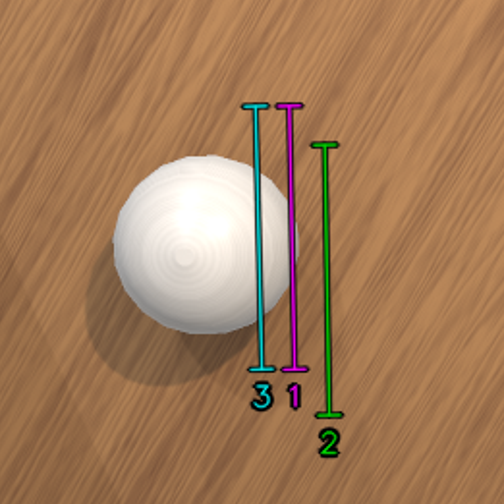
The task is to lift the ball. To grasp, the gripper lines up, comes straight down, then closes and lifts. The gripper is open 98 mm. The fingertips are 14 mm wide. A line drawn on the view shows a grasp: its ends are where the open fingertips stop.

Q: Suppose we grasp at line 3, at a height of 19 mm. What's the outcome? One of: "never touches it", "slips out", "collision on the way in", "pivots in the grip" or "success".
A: success
